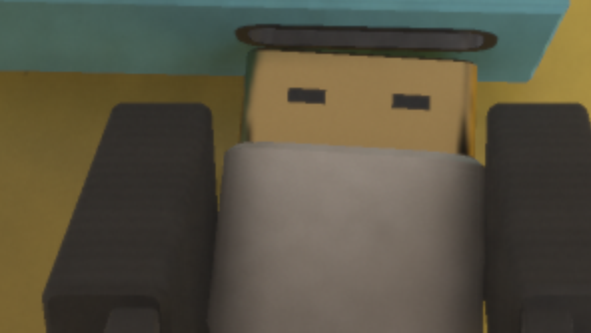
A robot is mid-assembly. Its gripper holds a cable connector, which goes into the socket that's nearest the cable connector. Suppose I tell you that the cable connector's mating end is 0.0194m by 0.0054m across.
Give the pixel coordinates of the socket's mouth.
(366, 38)
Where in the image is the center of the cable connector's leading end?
(362, 60)
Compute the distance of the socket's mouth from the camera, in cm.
10.3 cm
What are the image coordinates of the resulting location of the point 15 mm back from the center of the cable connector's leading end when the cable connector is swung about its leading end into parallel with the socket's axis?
(356, 245)
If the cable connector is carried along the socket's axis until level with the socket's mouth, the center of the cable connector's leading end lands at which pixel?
(363, 42)
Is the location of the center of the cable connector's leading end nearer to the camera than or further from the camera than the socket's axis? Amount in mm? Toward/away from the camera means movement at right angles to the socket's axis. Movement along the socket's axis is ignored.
1.6 mm further
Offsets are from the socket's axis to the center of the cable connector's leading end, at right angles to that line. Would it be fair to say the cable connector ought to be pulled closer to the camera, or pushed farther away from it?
pulled
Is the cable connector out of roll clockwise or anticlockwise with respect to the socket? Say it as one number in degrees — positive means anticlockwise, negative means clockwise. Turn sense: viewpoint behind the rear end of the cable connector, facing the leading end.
0
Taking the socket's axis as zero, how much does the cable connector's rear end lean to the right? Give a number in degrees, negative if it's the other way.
-2
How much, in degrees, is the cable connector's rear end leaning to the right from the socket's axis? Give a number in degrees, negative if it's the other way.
-2
